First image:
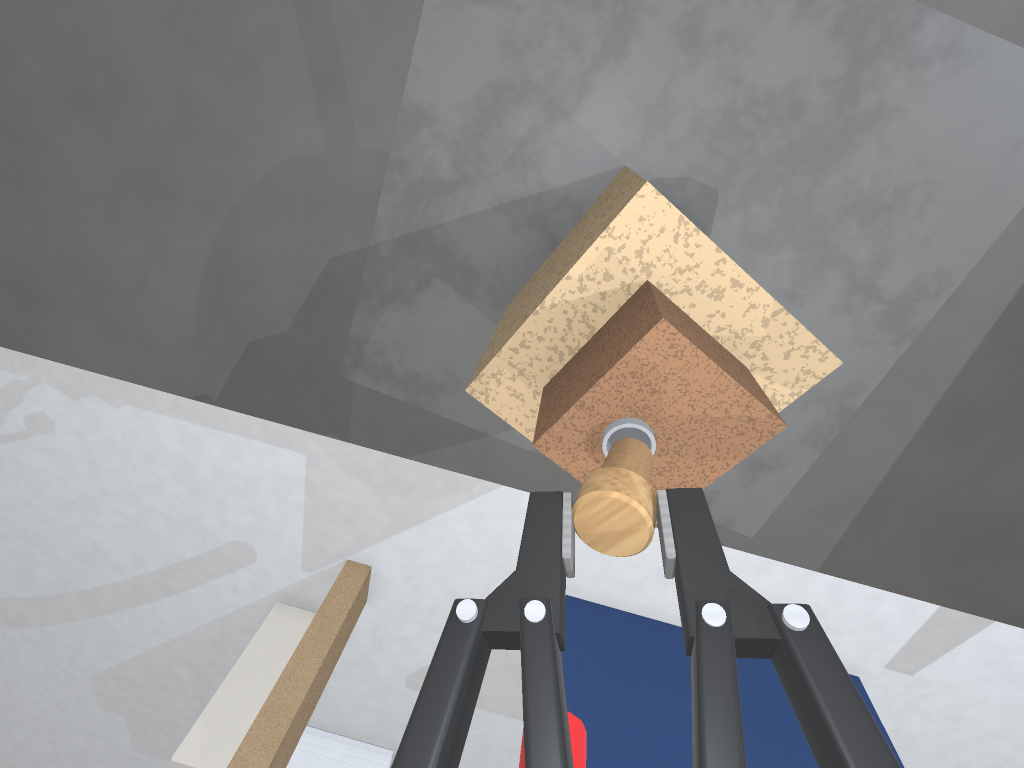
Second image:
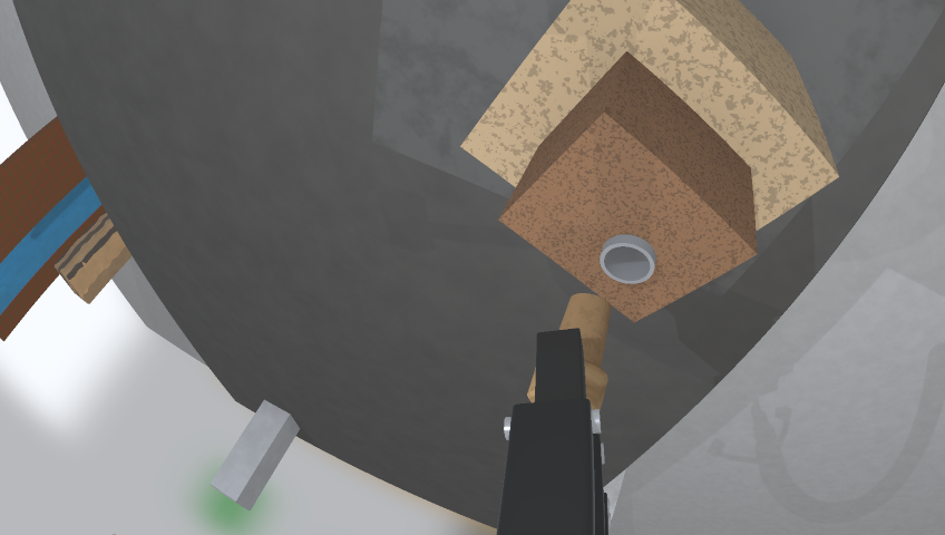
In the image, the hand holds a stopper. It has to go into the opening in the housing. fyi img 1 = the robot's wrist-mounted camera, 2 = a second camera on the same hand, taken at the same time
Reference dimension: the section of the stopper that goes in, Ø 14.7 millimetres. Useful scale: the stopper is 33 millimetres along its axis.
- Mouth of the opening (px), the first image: (628, 446)
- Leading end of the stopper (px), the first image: (630, 456)
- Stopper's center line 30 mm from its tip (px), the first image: (612, 520)
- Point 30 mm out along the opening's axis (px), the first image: (636, 503)
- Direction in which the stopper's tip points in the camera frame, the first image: [0.35, -0.42, 0.84]
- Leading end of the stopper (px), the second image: (590, 304)
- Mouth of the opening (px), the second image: (626, 264)
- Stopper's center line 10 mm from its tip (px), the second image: (582, 334)
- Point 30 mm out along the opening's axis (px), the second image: (607, 339)
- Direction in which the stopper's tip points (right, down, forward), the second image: [0.33, -0.83, 0.45]
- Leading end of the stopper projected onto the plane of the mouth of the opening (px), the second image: (602, 262)
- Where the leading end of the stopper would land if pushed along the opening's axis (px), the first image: (627, 426)

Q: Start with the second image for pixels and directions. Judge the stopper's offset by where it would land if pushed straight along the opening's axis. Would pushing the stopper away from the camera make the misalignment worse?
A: Yes

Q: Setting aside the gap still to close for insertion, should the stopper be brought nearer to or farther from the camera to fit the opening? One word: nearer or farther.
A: nearer

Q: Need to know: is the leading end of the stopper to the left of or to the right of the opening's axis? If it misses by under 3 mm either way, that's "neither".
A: Left

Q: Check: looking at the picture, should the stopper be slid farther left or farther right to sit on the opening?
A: Farther right

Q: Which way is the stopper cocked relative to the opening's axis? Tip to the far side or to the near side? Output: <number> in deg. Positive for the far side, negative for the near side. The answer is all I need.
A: -13

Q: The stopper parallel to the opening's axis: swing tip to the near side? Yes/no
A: No
